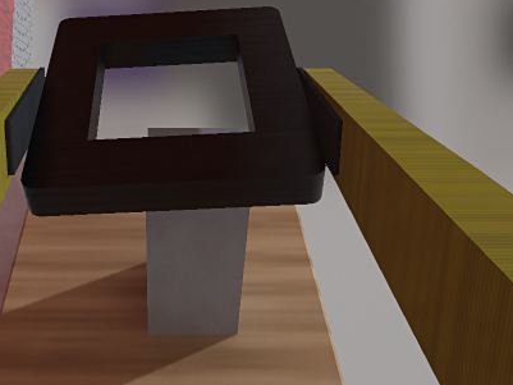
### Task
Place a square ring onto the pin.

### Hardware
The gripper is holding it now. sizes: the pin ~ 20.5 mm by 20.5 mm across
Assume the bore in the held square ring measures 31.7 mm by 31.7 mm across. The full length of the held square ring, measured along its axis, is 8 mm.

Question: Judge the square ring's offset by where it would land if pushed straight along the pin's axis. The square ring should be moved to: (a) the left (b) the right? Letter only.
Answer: b

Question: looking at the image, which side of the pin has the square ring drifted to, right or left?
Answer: left

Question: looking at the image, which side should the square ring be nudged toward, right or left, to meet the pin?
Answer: right

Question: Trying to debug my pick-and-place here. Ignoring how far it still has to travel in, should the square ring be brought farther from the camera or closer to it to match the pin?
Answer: Closer

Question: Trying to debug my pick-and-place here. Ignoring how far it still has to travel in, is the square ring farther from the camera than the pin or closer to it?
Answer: Farther

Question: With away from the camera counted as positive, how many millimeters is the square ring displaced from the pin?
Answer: 9.3 mm

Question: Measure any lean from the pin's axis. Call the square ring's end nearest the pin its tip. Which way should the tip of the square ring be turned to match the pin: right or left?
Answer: Left

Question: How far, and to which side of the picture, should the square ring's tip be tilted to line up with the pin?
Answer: 4° to the left

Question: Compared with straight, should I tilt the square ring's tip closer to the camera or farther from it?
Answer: Closer to the camera.

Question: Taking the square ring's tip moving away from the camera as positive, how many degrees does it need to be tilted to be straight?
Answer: -6°
